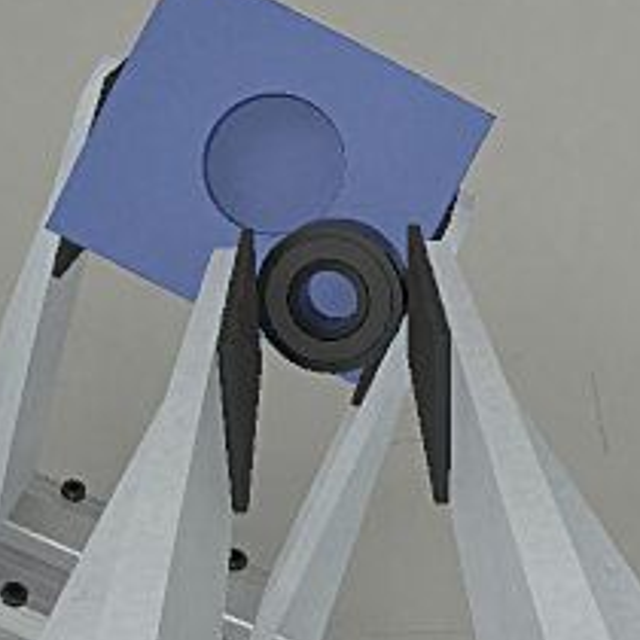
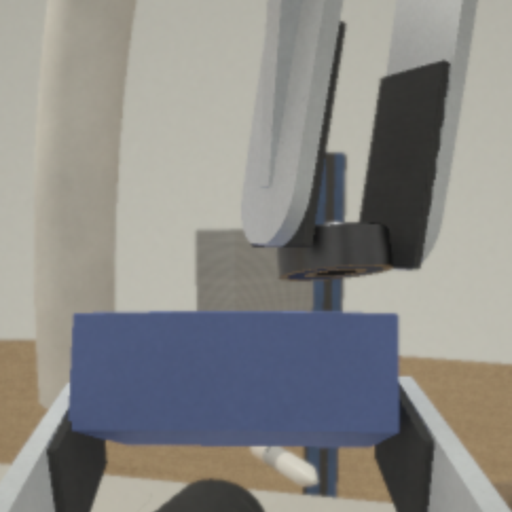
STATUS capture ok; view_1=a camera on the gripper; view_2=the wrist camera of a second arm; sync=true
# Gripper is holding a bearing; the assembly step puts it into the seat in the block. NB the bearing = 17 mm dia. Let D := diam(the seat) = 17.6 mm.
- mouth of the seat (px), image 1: [273, 164]
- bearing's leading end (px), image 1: [336, 290]
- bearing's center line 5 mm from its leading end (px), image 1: [329, 298]
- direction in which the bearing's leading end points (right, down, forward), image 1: [0.05, -0.27, 0.96]
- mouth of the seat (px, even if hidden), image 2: [245, 339]
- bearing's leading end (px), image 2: [335, 273]
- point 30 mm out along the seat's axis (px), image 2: [250, 164]
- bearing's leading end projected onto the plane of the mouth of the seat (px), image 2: [335, 327]
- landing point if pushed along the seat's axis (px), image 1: [336, 284]

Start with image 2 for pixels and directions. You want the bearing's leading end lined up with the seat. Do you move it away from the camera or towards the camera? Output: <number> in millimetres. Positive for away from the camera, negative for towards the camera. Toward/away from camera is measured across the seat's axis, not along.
10

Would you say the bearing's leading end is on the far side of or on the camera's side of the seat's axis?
camera's side

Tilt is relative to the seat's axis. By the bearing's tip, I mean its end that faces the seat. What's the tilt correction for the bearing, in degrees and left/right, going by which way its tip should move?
6° left

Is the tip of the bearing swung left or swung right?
It's swung right.

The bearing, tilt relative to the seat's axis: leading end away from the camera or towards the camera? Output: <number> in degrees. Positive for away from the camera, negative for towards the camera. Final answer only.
9

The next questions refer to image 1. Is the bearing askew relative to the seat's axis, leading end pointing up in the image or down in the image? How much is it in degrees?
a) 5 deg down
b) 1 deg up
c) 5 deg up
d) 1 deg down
c
